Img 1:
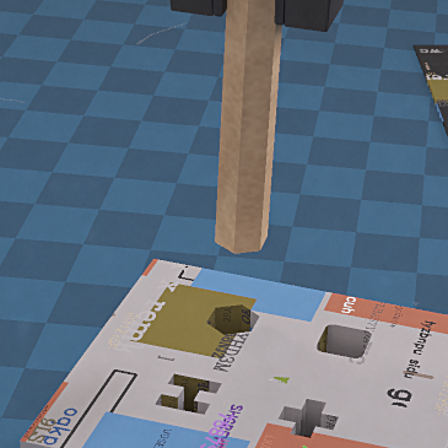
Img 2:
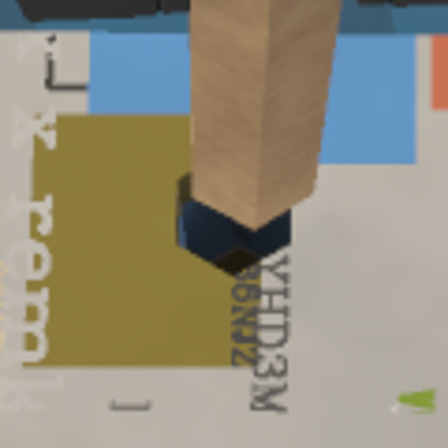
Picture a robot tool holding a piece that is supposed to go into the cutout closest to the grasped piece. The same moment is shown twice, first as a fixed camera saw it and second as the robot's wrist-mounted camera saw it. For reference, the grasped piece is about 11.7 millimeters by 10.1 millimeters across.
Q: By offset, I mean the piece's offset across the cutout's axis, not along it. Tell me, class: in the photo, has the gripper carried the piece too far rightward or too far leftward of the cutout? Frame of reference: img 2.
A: It has carried it too far rightward.

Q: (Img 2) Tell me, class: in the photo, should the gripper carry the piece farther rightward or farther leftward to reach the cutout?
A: It should carry it farther leftward.

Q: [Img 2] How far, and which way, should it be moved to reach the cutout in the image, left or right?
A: 2.0 mm left

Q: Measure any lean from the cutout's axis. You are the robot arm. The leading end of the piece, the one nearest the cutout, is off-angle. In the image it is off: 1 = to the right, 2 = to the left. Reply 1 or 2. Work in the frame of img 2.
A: 2

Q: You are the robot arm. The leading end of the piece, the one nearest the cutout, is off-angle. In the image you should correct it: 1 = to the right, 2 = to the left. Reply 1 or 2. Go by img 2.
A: 1

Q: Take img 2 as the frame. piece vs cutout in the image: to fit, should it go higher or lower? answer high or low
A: high

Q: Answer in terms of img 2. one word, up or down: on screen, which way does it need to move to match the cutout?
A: up

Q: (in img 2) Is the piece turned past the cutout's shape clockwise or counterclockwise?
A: counterclockwise

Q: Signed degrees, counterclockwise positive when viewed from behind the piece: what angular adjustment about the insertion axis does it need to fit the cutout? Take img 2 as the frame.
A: -3

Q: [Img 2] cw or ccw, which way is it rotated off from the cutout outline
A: ccw
